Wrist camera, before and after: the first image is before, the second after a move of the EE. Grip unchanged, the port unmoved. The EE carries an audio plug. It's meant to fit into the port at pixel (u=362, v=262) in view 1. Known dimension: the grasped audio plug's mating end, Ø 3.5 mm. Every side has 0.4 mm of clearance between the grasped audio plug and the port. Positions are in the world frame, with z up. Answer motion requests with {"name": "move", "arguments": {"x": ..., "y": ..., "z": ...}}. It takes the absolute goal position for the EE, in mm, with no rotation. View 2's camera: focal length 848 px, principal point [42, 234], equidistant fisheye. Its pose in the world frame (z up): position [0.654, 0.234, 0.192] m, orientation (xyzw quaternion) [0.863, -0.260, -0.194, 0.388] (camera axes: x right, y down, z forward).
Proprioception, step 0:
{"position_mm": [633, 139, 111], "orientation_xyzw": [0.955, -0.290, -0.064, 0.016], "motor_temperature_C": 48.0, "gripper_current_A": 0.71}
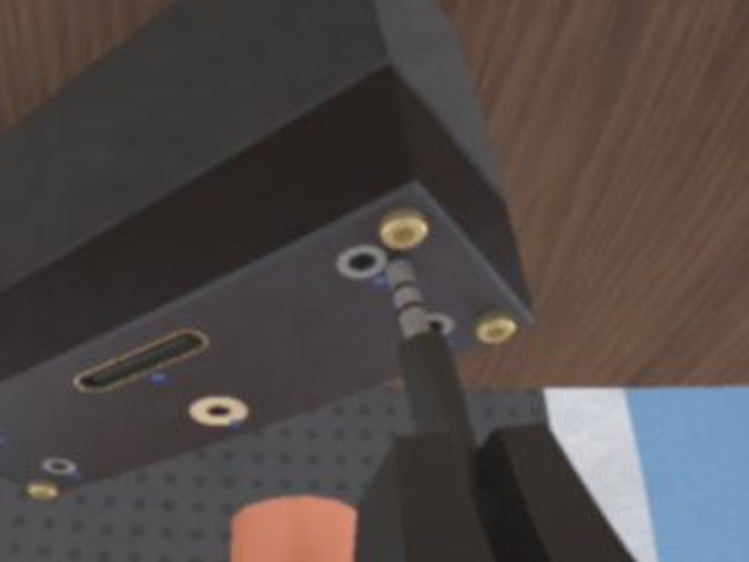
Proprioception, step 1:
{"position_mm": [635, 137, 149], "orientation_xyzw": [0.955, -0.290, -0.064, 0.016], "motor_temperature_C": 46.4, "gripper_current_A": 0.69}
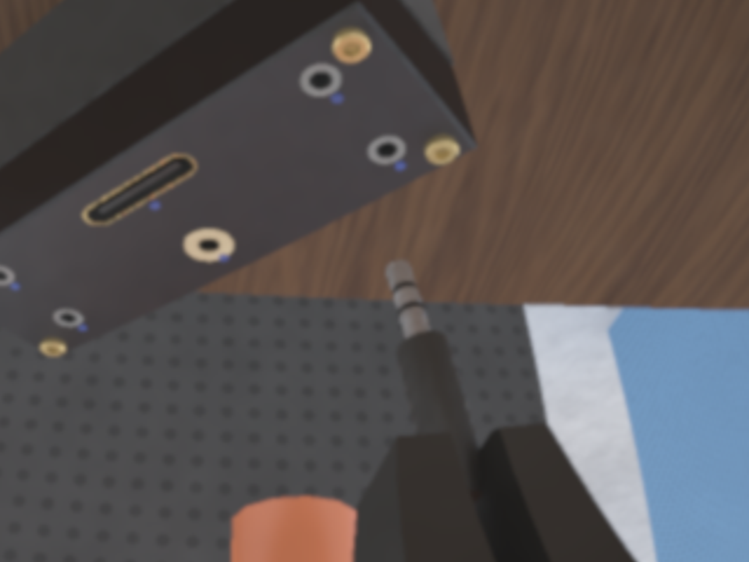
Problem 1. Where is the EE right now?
[635, 137, 149]
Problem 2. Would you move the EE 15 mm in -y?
{"name": "move", "arguments": {"x": 635, "y": 122, "z": 149}}
